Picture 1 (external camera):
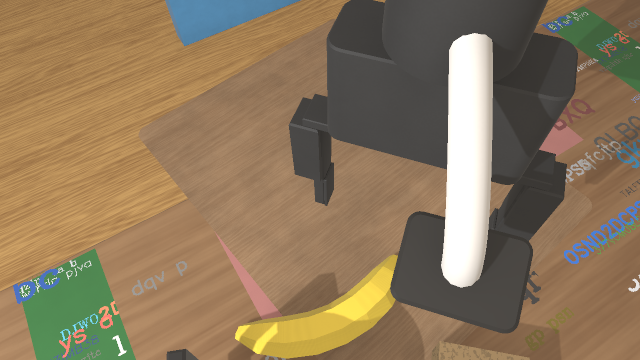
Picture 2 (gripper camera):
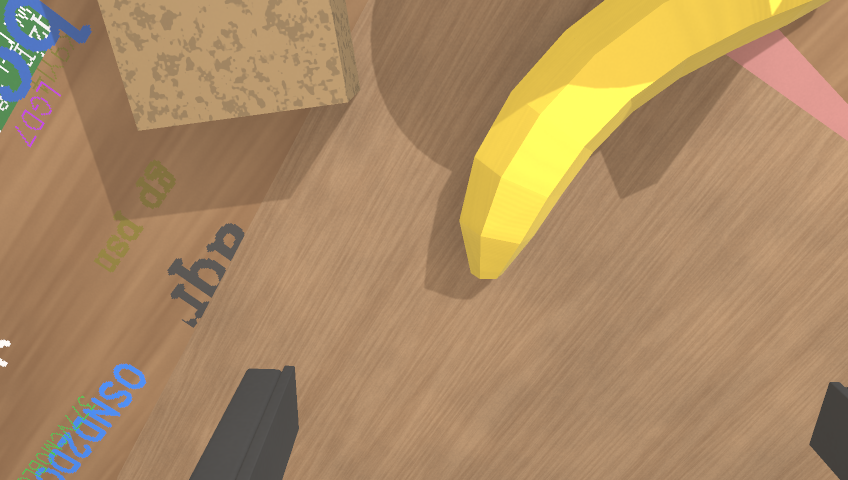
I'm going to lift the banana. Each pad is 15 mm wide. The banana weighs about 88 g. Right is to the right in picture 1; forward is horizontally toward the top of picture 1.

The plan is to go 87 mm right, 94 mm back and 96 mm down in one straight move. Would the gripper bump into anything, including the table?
Yes
